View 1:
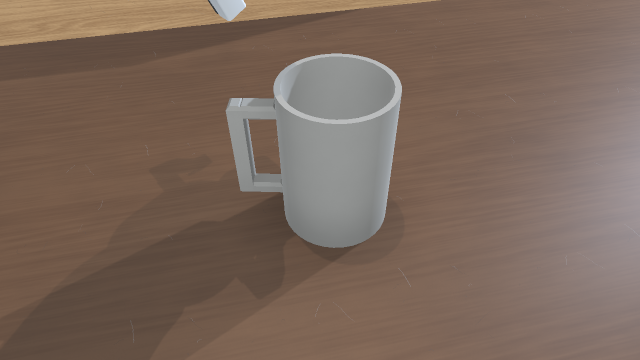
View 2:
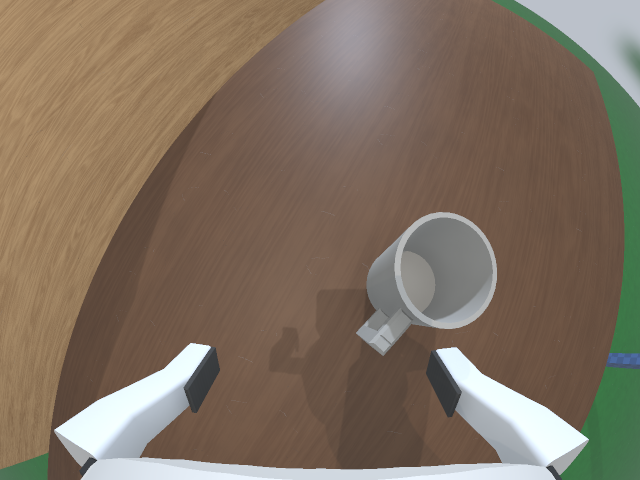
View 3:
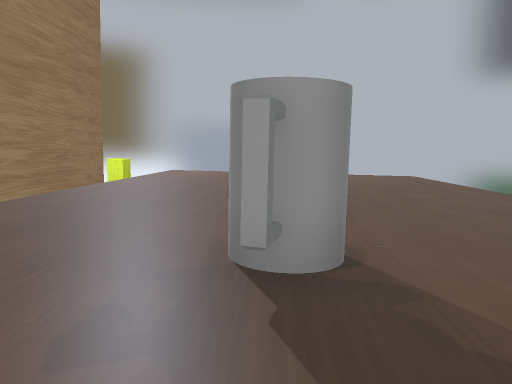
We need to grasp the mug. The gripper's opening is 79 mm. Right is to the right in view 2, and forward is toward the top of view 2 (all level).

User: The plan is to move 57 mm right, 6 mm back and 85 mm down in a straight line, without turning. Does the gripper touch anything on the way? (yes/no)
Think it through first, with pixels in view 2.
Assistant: Path of the gripper's tip: [323, 366] to [406, 343]
Height above the table: 143 mm to 59 mm
Nothing is in the way.
Answer: no
